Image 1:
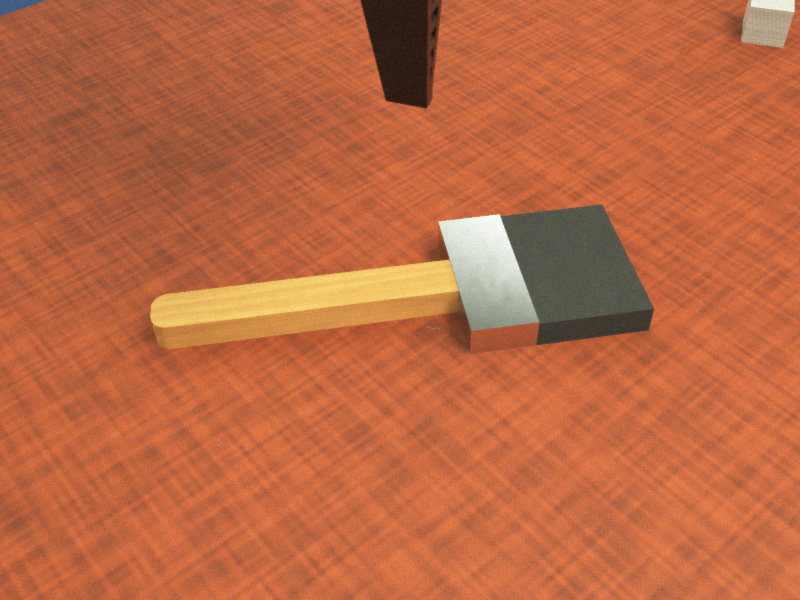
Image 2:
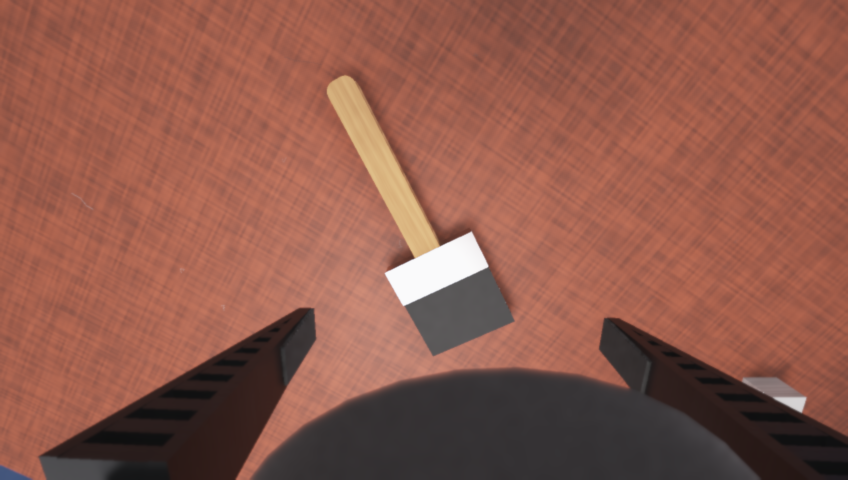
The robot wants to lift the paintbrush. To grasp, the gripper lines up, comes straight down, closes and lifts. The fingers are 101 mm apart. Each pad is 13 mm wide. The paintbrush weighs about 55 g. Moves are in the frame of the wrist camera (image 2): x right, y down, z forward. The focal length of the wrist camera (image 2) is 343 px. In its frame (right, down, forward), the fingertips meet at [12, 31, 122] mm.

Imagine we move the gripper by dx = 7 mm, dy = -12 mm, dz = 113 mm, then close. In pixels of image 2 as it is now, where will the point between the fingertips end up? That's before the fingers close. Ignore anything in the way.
[452, 268]

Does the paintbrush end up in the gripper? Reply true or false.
true

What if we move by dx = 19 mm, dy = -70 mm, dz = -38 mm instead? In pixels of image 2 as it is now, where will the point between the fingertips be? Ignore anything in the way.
[552, 79]

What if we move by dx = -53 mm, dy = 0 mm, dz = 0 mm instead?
[308, 328]
